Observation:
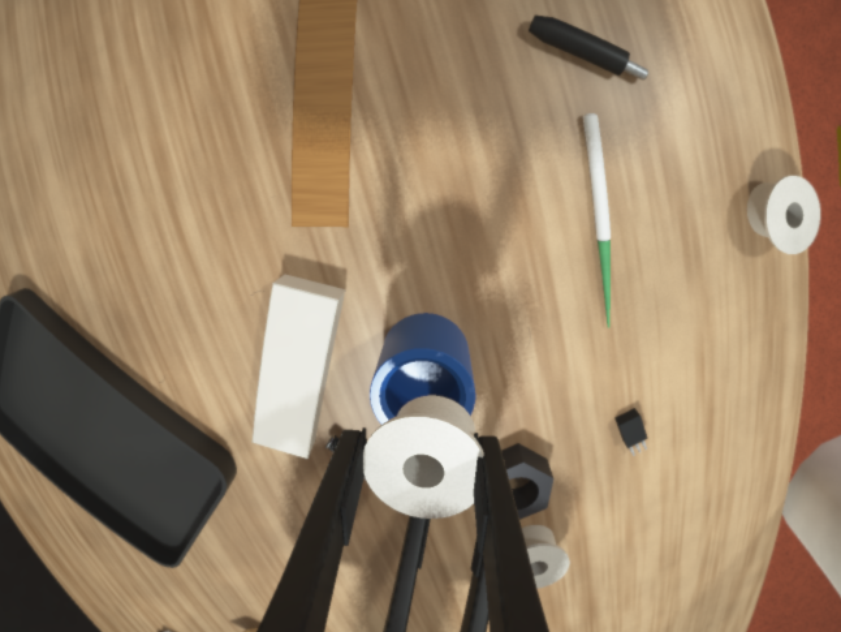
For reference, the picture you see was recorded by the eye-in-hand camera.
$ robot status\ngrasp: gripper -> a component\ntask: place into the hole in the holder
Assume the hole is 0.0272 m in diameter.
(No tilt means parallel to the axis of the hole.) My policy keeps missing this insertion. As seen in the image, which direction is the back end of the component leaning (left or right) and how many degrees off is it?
Left, 7.7 degrees
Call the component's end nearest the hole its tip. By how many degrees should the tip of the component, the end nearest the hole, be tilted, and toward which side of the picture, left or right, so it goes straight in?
7.7° to the left
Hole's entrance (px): [422, 398]
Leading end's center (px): [434, 432]
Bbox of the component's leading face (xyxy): [394, 395, 475, 465]
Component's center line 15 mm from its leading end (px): [427, 458]
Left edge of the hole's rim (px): [384, 396]
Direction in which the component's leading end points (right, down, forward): [0.16, -0.35, 0.92]
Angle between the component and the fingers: 7.7°
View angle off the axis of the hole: 27.4°
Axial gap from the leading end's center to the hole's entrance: 22.4 mm
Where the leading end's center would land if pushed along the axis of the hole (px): [435, 399]
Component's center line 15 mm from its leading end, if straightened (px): [434, 459]
